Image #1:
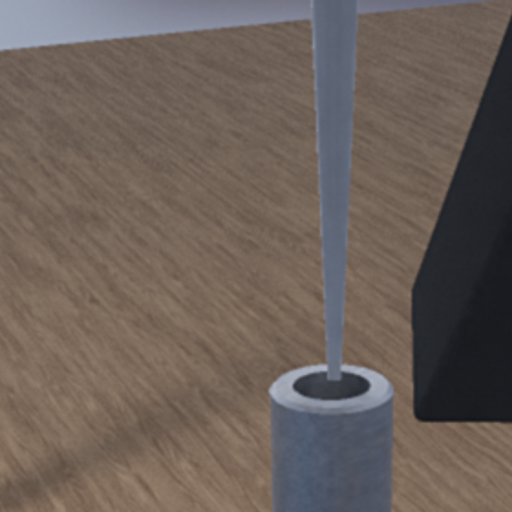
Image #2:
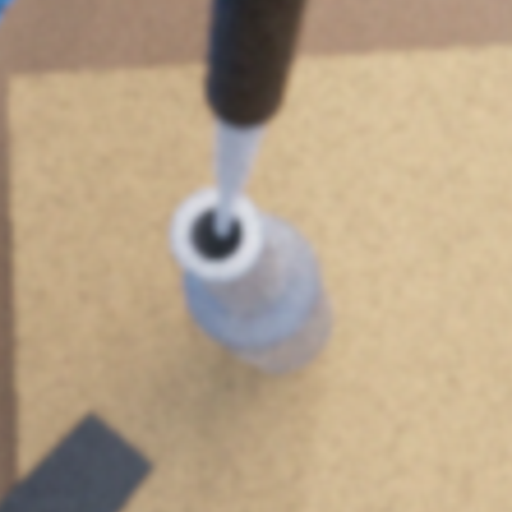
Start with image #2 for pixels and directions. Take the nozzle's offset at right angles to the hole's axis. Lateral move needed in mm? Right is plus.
-0.7 mm

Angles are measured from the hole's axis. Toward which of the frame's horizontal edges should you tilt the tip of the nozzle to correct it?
Toward the top edge

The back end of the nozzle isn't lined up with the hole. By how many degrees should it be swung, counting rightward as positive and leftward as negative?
-7°
